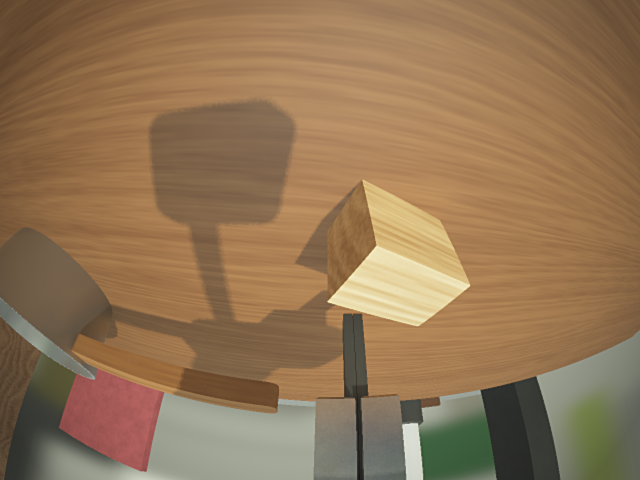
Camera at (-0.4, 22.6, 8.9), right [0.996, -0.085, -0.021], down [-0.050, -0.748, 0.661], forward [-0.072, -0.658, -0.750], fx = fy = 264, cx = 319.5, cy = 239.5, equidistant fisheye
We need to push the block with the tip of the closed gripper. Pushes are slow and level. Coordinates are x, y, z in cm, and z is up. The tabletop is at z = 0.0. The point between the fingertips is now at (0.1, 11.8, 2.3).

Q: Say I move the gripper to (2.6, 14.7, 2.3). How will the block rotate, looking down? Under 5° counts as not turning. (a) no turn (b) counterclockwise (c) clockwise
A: b

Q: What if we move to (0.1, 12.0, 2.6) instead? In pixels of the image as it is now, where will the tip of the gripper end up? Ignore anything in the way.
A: (352, 321)

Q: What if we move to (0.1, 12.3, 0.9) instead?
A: (351, 289)

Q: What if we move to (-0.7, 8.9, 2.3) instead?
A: (337, 346)
